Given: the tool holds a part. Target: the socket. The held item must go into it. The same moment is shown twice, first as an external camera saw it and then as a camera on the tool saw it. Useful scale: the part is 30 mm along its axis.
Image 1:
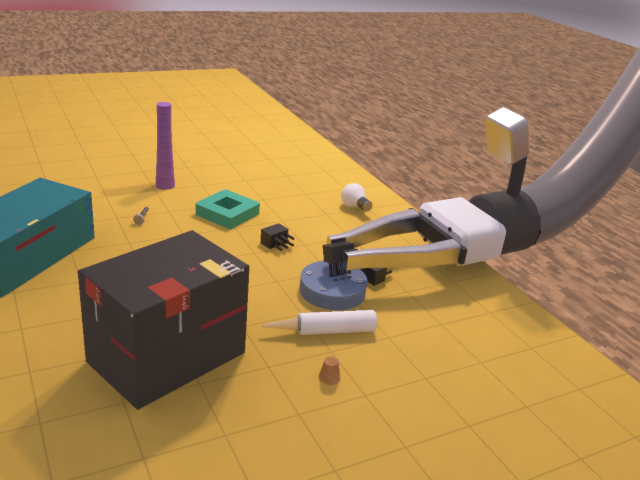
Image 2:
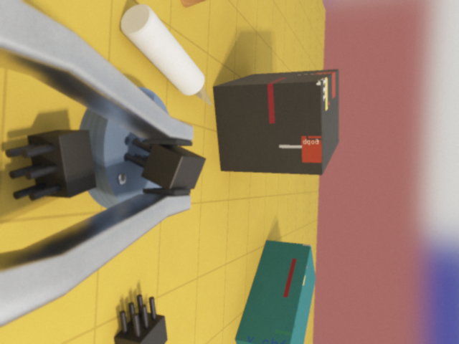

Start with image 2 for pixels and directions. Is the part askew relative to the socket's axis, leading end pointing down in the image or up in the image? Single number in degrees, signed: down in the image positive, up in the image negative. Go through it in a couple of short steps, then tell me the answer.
Leading end at (140, 150)
20 mm back along its center line: (172, 165)
If it were straight, that would be at (175, 150)
The difference has a component of 15.1 px down in the image
At about 2.07 px/mm, that's 15.1 / 2.07 = 7.3 mm
Its tail end leans asin(7.3 / 20) = 21° that way, so its leading end points up in the image
Answer: -21

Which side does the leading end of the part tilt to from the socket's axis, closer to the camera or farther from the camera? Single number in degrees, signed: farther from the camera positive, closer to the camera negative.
1
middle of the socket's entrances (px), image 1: (340, 276)
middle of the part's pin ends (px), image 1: (340, 274)
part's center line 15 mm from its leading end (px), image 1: (339, 259)
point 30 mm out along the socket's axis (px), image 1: (343, 249)
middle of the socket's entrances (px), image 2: (136, 150)
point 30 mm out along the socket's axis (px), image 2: (189, 151)
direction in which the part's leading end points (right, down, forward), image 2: [-0.85, -0.40, 0.36]
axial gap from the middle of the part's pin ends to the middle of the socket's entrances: 2.2 mm
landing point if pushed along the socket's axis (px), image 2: (136, 150)
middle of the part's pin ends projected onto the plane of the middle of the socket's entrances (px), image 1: (340, 276)

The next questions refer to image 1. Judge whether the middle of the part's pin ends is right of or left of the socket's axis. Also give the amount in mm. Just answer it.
0.0 mm

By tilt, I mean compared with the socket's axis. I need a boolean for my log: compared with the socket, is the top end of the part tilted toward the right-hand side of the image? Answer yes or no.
no

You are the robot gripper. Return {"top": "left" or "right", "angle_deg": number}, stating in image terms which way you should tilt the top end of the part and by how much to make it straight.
{"top": "right", "angle_deg": 11}
